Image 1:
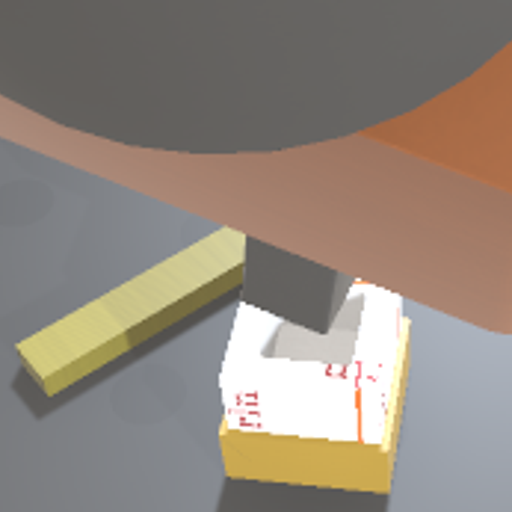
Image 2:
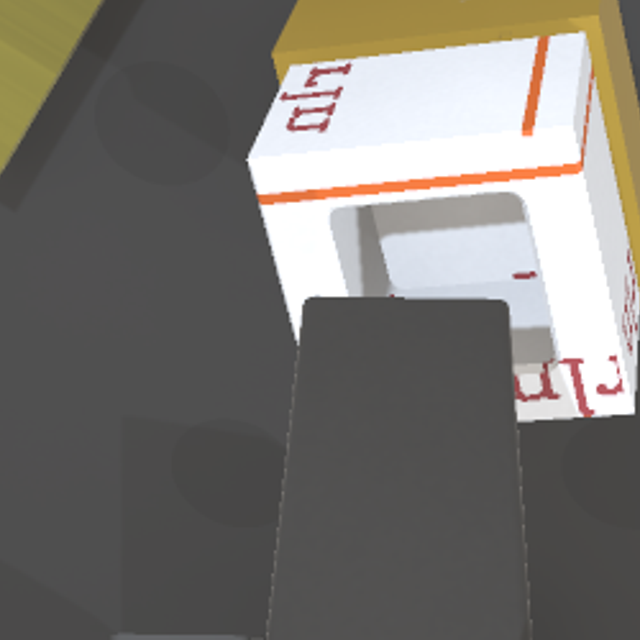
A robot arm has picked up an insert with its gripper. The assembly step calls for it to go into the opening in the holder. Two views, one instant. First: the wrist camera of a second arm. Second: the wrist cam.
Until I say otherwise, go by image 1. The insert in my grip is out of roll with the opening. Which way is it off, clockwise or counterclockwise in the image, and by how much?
Clockwise, by 14°.
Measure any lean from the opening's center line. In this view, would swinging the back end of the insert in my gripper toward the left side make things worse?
No
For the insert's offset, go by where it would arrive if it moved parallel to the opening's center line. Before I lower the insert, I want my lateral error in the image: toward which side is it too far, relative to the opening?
The left.
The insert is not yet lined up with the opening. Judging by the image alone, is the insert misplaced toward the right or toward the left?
Toward the left
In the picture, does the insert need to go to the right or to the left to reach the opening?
It needs to go to the right.
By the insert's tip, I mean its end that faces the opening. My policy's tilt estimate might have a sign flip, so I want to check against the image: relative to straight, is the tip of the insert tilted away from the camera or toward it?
The tip is tilted away from the camera.
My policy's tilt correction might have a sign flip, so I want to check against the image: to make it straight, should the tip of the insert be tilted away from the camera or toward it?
The tip should be tilted toward the camera.
